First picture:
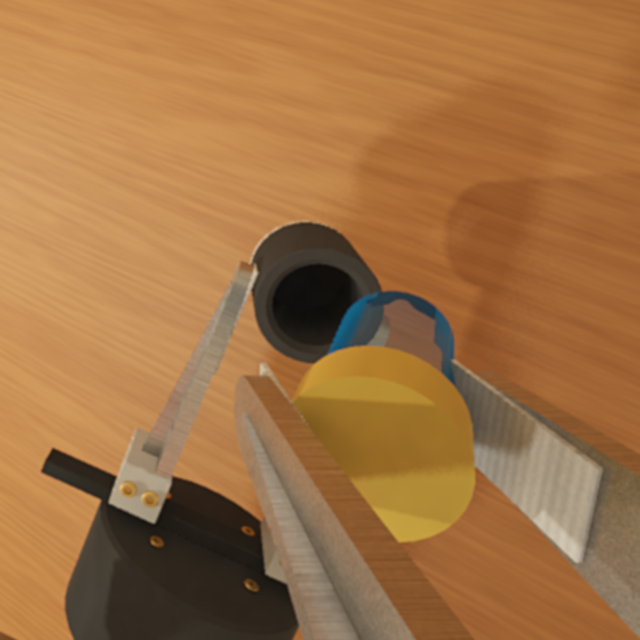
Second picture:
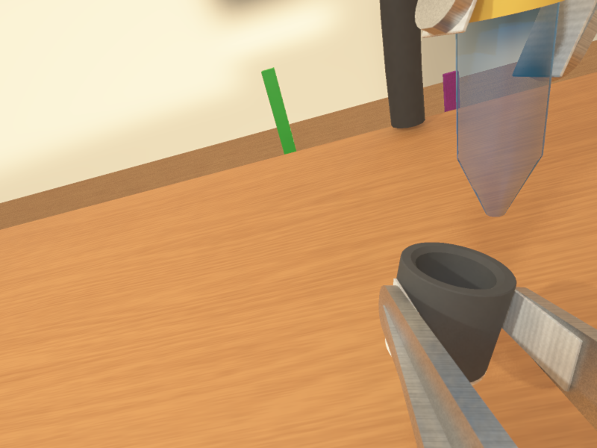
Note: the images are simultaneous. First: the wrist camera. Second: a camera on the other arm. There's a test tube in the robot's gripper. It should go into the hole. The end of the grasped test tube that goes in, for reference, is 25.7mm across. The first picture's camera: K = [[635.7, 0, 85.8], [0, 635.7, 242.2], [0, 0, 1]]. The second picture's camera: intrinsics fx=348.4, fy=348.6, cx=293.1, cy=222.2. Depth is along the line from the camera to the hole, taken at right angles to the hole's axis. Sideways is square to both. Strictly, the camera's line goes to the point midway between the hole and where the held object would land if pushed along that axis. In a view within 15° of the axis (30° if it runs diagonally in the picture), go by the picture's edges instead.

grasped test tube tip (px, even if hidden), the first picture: [400, 310]
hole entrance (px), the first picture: [317, 307]
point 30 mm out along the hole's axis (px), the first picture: [333, 346]
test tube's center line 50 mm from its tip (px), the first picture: [385, 386]
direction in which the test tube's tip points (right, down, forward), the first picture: [0.48, -0.23, 0.84]
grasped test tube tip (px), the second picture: [495, 212]
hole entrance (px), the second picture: [455, 265]
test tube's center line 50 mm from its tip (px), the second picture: [501, 72]
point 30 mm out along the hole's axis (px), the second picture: [477, 184]
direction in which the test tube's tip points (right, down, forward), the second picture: [0.23, 0.86, 0.46]
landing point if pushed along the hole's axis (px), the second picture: [483, 251]
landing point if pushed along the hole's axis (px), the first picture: [386, 291]

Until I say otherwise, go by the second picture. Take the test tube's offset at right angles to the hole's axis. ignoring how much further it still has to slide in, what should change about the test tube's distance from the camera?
make it closer

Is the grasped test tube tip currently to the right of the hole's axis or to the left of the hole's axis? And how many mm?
right, 7.8 mm

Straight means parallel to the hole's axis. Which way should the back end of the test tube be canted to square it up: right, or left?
It should be canted right.

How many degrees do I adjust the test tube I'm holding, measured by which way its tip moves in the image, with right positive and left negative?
-11°

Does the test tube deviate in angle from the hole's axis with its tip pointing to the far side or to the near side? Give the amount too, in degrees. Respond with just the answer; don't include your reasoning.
far side, 13°
